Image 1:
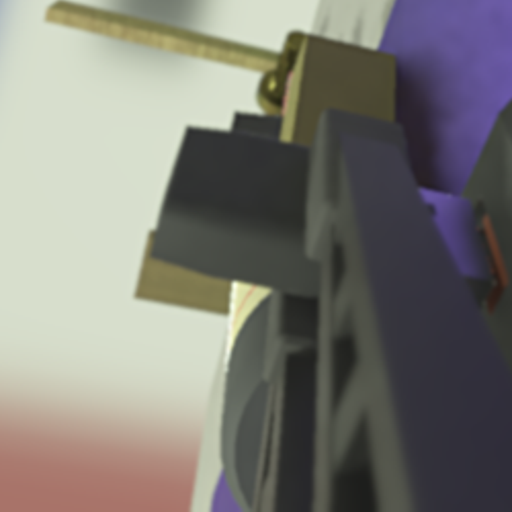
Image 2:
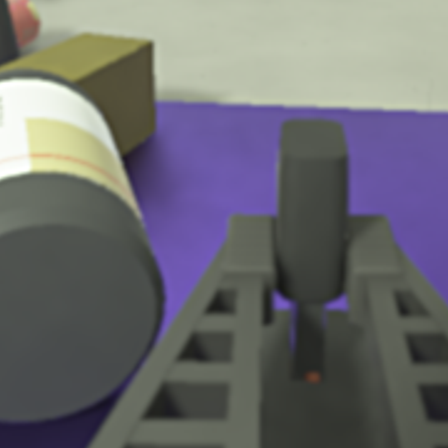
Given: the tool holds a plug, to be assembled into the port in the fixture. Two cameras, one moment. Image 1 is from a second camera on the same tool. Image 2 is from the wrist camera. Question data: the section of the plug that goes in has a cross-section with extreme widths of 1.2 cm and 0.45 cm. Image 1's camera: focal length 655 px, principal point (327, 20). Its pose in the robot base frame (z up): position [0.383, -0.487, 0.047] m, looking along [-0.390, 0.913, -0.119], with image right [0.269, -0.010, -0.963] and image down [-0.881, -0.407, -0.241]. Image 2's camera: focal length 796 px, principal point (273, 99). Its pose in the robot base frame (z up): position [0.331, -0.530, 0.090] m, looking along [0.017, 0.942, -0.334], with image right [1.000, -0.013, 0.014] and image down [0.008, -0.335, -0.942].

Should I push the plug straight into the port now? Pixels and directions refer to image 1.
Yes. It's lined up and straight, so slide it straight in.
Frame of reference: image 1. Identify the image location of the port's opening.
(485, 252)
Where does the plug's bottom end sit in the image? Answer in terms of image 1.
(475, 252)
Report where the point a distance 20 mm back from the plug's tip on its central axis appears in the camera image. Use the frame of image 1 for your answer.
(292, 213)
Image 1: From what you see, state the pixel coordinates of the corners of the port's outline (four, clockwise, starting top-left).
(480, 195), (509, 281), (490, 317), (465, 228)
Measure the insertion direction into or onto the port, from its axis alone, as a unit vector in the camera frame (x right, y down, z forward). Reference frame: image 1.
[0.96, 0.24, 0.12]
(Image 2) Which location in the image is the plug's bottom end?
(305, 346)
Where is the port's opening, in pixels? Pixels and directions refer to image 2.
(306, 352)
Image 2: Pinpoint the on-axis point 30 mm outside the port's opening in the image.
(313, 163)
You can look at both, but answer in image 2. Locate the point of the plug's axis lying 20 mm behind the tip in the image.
(310, 223)
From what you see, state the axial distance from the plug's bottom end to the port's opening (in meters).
0.0010
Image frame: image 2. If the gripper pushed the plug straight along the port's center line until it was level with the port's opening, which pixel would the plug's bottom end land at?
(305, 352)
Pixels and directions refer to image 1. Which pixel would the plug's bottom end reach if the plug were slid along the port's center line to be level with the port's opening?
(484, 254)
